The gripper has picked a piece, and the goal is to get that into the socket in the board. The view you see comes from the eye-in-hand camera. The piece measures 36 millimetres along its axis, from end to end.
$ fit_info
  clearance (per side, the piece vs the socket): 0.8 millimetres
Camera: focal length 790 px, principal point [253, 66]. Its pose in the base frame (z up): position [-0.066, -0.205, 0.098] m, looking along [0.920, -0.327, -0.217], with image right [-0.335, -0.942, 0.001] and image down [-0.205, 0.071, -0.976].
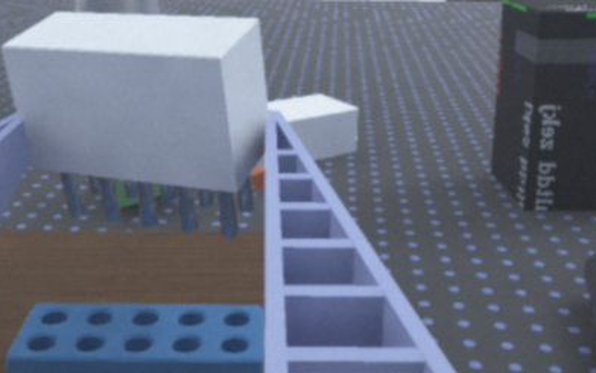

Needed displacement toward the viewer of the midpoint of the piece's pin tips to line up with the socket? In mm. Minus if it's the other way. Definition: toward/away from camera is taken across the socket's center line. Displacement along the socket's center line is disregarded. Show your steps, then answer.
Bottom at [160, 209], socket at [141, 329]
Gap along the axis ≈ 14.3 mm
Pushed straight in, it lands at [162, 279]
Its miss has a component of 48.4 px away from the viewer
Scale that way ≈ 2.78 px/mm
Offset = 48.4 / 2.78 = 17.4 mm
Final answer: 17.4
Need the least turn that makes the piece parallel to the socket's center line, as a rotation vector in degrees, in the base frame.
[9, 8, 0]
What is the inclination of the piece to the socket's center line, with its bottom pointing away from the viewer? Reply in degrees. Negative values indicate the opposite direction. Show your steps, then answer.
If it were straight, the piece would be seen about 67° from end-on
It's seen about 58° from end-on
Its tail end leans 67 - 58 = 9° toward the viewer, so its bottom points away from the viewer
Final answer: 9
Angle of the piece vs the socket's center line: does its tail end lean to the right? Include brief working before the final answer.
Bottom at [160, 209]
30 mm back along its center line: [134, 63]
If it were straight, that would be at [156, 53]
The difference has a component of 21.9 px to the left
At about 5.7 px/mm, that's 21.9 / 5.7 = 3.8 mm
Its tail end leans asin(3.8 / 30) = 7° that way, so its bottom points to the right
Final answer: no
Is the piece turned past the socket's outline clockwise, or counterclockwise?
clockwise
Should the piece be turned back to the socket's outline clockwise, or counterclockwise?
counterclockwise
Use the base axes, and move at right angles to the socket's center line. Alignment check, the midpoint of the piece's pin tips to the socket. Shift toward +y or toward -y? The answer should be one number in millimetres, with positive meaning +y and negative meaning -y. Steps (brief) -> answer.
Move to the right ≈ -4.0 mm, along [-0.20, -0.98, 0.00]
Move away from the viewer ≈ -17.4 mm, along [0.98, -0.20, 0.00]
y: -4.0 × -0.98 + -17.4 × -0.2 = 7.4 mm
Final answer: 7.4
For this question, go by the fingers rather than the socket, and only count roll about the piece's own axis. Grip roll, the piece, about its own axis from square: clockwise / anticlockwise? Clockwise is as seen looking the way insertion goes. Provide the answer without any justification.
clockwise
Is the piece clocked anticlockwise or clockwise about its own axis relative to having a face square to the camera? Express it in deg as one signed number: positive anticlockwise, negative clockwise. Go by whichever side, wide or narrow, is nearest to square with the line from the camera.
-32
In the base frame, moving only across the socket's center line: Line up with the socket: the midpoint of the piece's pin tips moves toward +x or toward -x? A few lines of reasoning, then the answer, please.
Move to the right ≈ -4.0 mm, along [-0.20, -0.98, 0.00]
Move away from the viewer ≈ -17.4 mm, along [0.98, -0.20, 0.00]
x: -4.0 × -0.2 + -17.4 × 0.98 = -16.3 mm
Final answer: -x
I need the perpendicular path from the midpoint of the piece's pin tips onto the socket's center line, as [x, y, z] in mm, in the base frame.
[-16.3, 7.4, 0.0]
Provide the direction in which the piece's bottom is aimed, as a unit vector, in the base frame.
[0.14, -0.16, -0.98]
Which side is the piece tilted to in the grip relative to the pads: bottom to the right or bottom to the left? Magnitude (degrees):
6° right
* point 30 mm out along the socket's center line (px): [136, 161]
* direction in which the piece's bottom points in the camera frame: [0.10, 0.91, 0.39]
